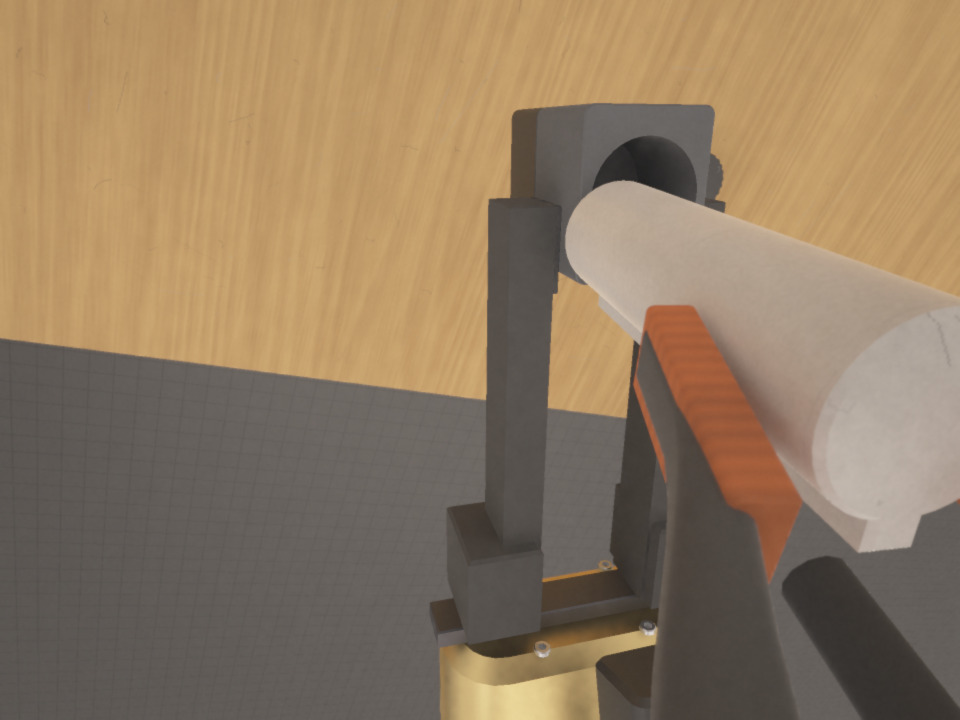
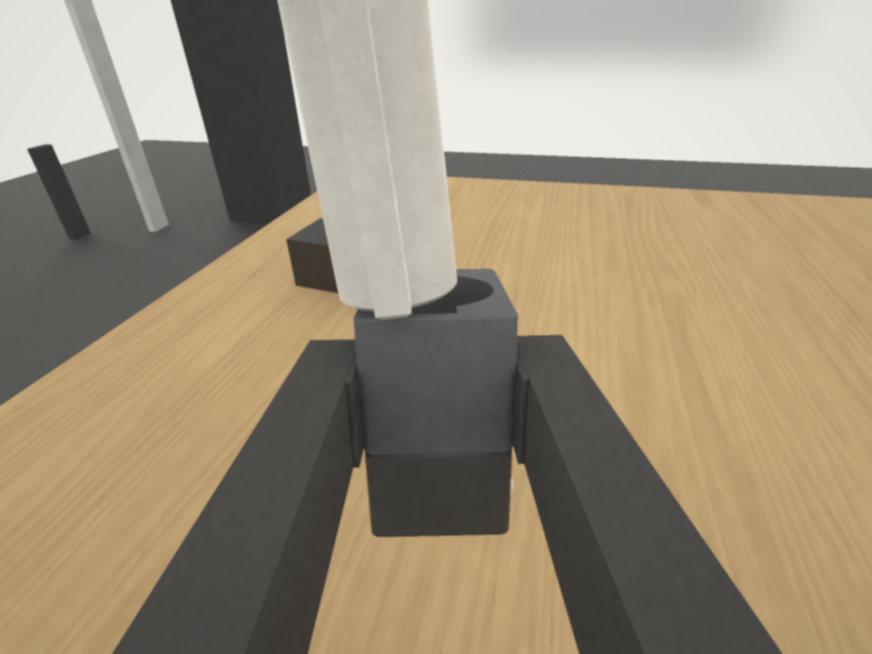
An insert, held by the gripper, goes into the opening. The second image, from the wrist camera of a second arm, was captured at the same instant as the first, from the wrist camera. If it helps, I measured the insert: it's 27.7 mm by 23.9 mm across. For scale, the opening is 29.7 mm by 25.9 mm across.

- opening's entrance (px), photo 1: (645,197)

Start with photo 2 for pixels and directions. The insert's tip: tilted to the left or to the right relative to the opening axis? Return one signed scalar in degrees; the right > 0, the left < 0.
6

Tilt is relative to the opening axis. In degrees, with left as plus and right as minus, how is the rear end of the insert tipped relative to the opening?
+6°
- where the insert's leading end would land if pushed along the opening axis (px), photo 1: (612,234)
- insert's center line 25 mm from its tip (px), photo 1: (664,264)
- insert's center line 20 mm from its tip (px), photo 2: (383,189)
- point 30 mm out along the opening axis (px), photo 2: (432,143)
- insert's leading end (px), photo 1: (616,235)

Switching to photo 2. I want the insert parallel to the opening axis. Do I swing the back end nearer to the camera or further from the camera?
further

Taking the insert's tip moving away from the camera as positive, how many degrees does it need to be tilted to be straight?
-3°

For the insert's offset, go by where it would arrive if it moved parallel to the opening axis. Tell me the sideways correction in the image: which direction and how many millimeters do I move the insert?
Right, 7.6 mm

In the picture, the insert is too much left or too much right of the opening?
Too much left

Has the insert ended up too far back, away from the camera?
No

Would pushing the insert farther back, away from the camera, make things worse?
No
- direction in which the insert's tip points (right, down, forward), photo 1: [-0.16, -0.38, 0.91]
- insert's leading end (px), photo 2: (399,290)
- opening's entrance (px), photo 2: (435,289)
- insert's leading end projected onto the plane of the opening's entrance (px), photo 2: (399,300)

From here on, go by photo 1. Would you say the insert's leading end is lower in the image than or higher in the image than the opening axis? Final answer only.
lower
